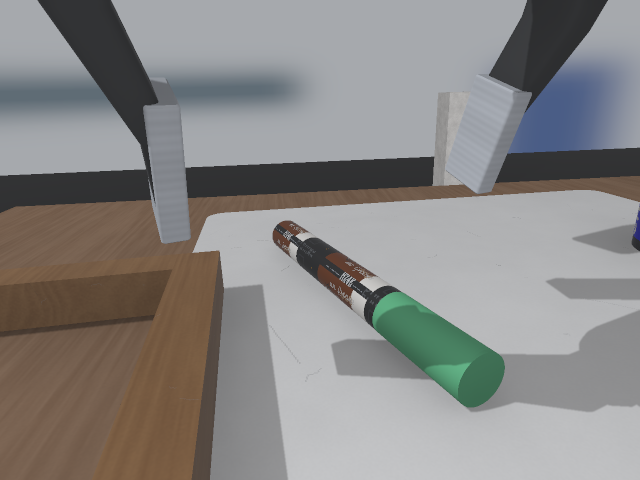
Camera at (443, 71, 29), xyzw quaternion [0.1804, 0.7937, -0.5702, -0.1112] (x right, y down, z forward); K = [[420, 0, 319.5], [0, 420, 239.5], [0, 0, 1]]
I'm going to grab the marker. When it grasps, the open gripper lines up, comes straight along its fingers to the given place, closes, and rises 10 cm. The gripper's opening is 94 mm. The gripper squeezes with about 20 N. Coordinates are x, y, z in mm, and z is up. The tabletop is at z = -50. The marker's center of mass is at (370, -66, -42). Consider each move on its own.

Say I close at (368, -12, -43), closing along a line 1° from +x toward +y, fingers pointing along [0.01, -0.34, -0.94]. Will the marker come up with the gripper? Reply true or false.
true

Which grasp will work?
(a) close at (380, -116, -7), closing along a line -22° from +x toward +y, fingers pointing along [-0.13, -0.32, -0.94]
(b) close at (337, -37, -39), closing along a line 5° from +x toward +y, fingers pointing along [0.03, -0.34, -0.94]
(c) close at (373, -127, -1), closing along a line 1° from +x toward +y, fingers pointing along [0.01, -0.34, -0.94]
(b)

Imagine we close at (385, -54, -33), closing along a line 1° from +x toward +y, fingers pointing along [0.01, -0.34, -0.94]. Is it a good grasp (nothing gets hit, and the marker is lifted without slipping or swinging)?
No

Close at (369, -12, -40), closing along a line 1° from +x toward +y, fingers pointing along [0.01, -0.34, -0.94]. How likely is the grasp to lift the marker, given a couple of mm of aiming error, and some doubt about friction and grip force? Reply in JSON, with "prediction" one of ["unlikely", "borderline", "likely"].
{"prediction": "likely"}

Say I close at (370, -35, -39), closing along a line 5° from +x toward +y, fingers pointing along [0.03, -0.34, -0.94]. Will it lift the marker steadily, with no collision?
Yes.

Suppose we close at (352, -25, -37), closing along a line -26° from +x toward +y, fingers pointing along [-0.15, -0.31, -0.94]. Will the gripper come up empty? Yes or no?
Yes

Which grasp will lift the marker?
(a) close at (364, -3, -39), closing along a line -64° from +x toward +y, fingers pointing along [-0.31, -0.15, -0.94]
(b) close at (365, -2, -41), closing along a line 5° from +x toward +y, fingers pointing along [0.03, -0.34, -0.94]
(b)
